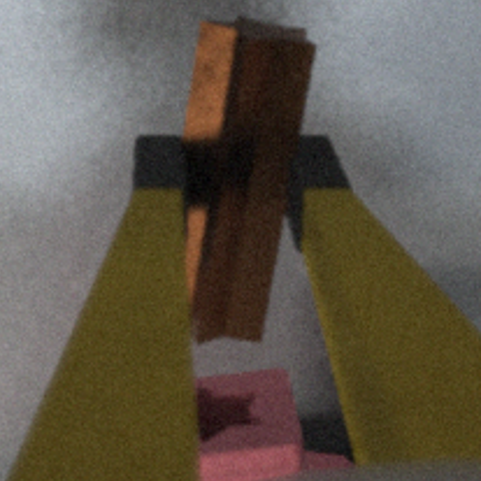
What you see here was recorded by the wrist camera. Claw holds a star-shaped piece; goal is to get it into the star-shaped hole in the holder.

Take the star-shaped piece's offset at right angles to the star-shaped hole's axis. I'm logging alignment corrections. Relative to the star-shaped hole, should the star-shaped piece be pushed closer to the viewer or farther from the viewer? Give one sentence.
It should be pushed farther from the viewer.
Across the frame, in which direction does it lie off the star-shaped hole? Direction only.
right
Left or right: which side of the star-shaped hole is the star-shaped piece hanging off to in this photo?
right
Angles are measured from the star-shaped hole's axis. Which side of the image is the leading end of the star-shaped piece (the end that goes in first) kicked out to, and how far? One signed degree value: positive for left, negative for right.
15.7°
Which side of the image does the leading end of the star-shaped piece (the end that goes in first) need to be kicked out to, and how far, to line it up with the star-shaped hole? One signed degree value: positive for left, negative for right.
-15.7°
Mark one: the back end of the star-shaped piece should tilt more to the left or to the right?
left
